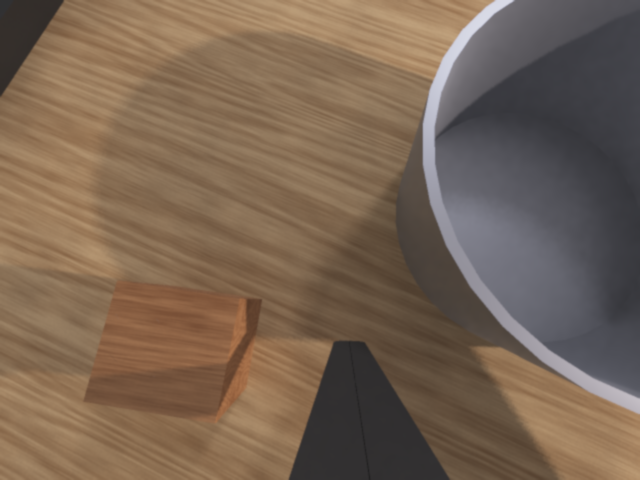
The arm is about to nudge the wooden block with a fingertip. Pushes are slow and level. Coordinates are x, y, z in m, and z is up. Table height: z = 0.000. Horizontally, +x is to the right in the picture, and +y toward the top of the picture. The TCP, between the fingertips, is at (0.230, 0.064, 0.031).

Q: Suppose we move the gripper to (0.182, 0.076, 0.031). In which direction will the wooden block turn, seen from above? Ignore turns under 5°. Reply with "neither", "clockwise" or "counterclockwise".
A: counterclockwise

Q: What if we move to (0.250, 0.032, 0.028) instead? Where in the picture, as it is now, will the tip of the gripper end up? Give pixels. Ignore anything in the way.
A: (402, 438)

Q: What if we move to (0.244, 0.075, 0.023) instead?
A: (379, 317)

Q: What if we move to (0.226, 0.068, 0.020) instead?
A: (335, 334)

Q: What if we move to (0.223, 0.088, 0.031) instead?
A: (327, 283)

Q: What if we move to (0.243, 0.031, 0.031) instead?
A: (384, 446)

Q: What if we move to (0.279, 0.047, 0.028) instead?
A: (477, 393)
